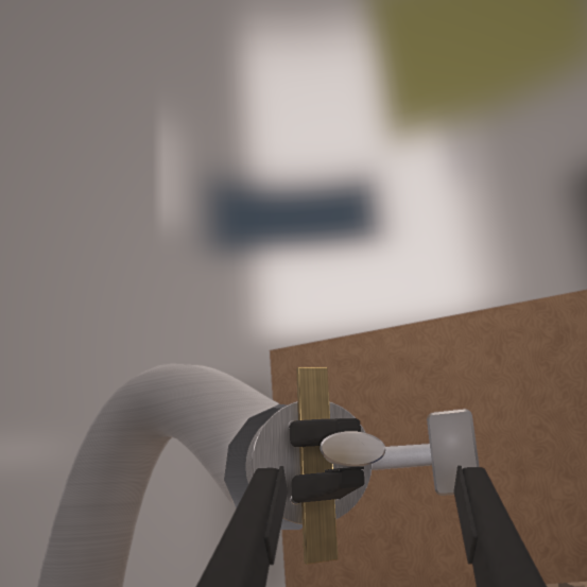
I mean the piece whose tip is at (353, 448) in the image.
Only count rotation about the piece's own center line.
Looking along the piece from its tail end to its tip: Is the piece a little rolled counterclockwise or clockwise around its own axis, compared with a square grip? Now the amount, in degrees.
Counterclockwise, 6.9 degrees
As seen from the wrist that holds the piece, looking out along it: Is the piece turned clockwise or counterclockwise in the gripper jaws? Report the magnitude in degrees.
Counterclockwise, 6.9 degrees
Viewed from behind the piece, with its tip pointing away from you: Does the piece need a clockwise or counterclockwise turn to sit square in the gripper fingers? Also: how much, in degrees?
Clockwise, 6.9 degrees
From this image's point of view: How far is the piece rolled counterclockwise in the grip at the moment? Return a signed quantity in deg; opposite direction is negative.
-6.9
